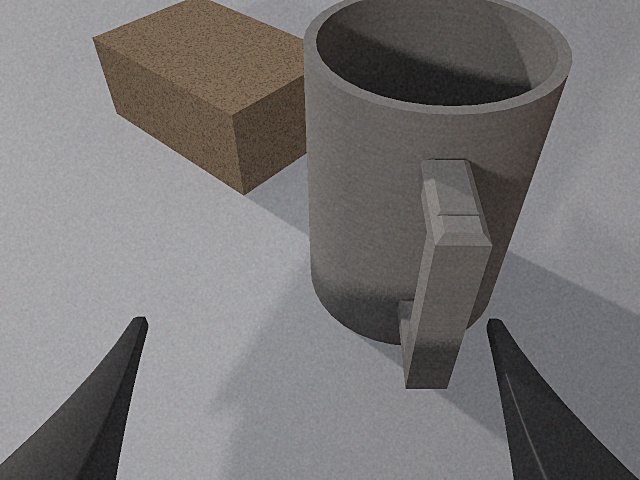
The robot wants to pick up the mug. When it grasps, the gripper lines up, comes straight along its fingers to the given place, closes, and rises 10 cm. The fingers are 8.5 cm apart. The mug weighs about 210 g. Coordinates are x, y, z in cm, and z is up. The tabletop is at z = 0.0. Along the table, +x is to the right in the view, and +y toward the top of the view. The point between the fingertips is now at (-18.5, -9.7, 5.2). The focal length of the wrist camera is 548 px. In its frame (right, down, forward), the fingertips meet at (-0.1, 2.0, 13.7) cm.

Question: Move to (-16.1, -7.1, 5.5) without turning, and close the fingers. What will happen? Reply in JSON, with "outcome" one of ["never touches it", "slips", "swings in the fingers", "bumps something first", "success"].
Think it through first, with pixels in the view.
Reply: Open fingertips: (251, 240) and (557, 241)
Their height above the table: 5.5 cm
Way in: clear.
The fingers overlap it by 2.6 cm from their tips.
Width at the pads: 1.2 cm
Once gripped, the pads press on it head-on.
Weight: about 210 g
Center of mass: (414, 202)
The pads can hold that.
Answer: {"outcome": "success"}

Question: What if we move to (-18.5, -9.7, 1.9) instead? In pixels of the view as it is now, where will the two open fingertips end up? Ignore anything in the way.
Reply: (173, 387) and (463, 389)

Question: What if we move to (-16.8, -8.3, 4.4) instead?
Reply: (225, 295) and (531, 297)

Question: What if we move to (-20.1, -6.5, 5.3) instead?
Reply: (116, 229) and (410, 230)

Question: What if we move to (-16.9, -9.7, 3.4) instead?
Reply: (220, 359) and (531, 361)

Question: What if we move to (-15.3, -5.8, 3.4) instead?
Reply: (284, 253) and (548, 254)

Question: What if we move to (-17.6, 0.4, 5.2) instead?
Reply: (227, 100) and (453, 100)

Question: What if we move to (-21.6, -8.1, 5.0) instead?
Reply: (49, 278) and (358, 279)

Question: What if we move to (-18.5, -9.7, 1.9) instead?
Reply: (174, 387) and (463, 389)
